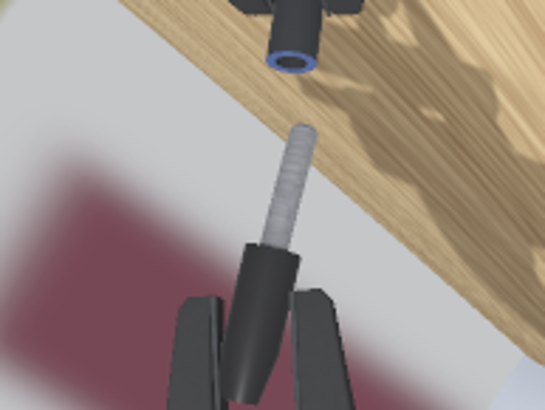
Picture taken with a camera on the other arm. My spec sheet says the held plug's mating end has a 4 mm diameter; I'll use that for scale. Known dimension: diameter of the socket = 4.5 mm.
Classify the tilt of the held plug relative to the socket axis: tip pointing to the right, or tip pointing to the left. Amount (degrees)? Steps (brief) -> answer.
Tip at (305, 127)
30 mm back along its center line: (253, 338)
If it were straight, that would be at (286, 342)
The difference has a component of 34.1 px to the left
At about 7.43 px/mm, that's 34.1 / 7.43 = 4.6 mm
Its rear end leans asin(4.6 / 30) = 9° that way, so its tip points to the right
Answer: right, 9°
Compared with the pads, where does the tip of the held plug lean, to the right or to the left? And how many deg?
right, 15°
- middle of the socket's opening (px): (291, 62)
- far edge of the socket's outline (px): (290, 69)
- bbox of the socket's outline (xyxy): [275, 55, 307, 69]
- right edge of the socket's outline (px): (307, 64)
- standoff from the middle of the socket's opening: 9.4 mm
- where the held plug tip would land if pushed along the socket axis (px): (312, 67)
